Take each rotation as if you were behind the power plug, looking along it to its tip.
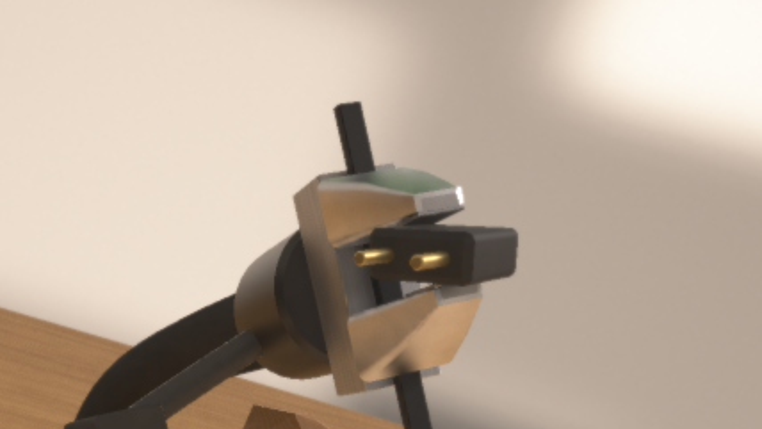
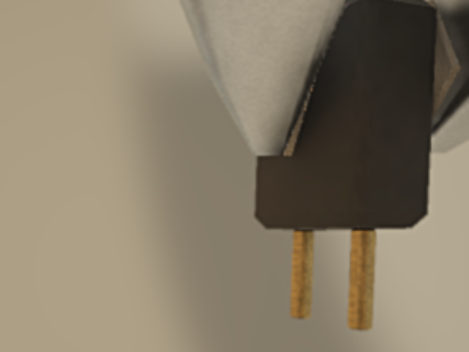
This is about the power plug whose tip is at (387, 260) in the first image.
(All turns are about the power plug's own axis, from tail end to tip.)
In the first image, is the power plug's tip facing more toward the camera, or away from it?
toward

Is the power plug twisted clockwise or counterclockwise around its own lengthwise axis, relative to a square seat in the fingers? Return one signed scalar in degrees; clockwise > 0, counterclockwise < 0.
-18.5

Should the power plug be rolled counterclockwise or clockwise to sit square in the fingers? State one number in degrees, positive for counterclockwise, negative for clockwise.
-18.5
